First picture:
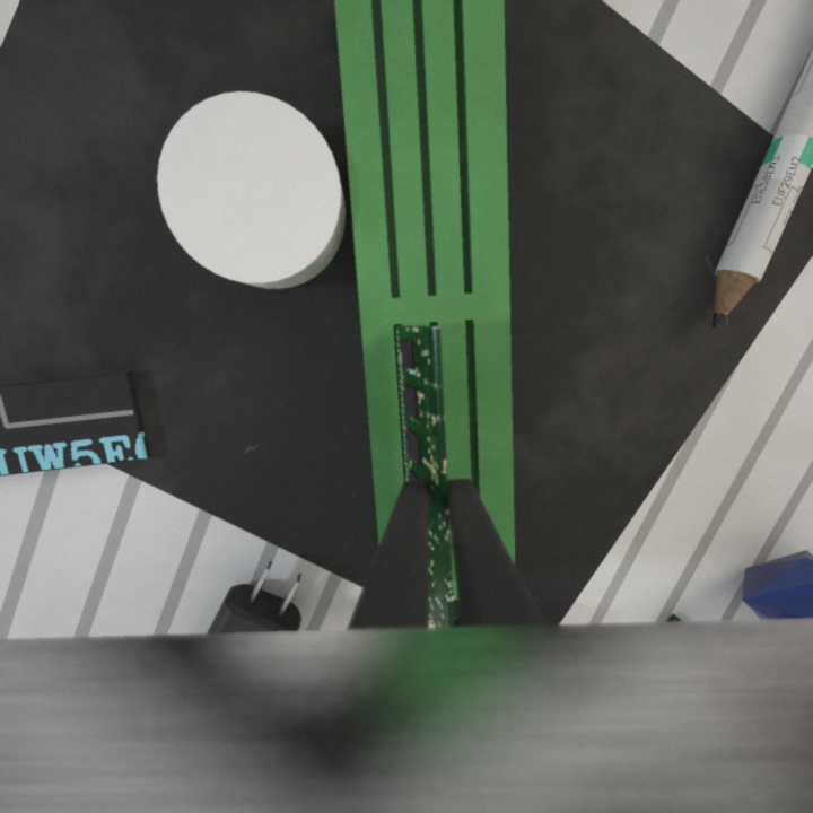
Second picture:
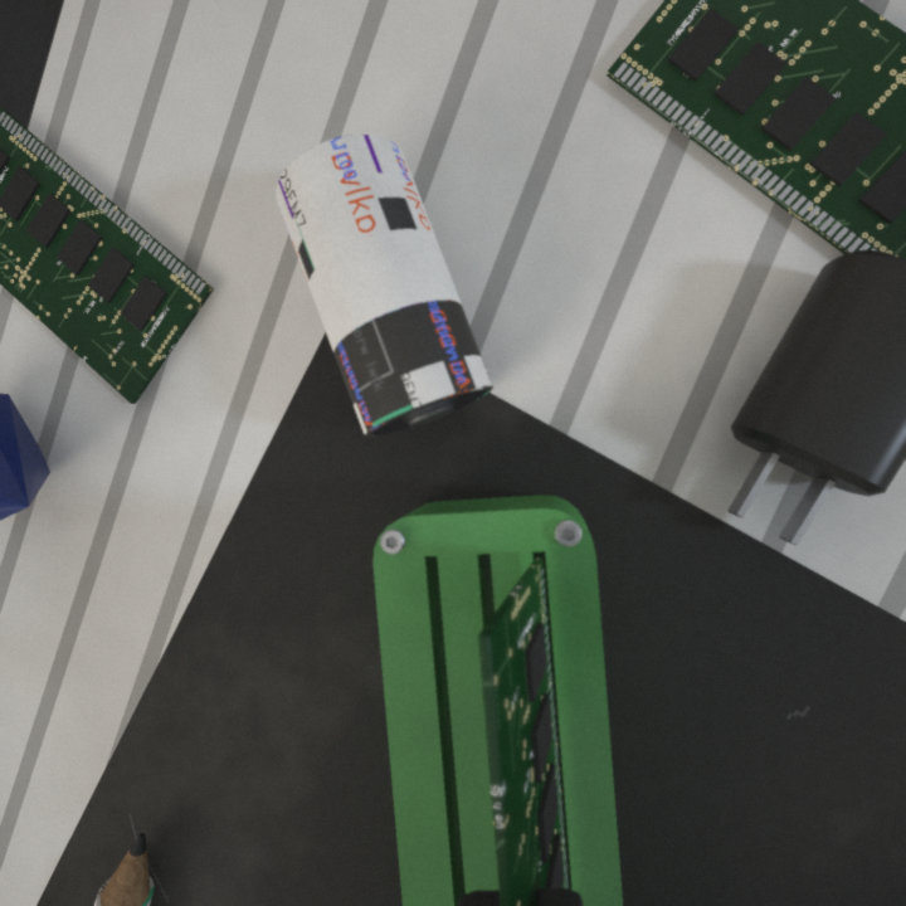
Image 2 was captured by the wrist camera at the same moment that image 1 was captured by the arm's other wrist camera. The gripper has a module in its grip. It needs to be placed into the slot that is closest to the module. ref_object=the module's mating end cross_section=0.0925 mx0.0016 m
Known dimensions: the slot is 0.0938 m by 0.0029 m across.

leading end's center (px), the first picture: (407, 461)
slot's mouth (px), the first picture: (406, 459)
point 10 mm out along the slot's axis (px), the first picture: (408, 469)
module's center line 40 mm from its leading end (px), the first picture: (442, 505)
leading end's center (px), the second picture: (555, 771)
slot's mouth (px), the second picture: (555, 763)
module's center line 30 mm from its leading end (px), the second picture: (529, 889)
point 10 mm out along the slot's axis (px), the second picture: (556, 794)
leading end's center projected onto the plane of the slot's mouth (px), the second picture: (555, 764)
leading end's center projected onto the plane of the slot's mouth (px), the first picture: (406, 459)

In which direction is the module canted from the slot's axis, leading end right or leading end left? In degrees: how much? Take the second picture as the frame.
right, 9°

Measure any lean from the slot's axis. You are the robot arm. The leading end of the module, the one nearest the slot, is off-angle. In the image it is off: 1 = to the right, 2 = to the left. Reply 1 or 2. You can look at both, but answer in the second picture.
1

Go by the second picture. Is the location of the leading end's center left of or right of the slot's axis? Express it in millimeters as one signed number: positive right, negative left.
0.0

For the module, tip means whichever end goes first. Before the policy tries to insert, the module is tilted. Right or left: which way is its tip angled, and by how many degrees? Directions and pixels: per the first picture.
Left, 9 degrees
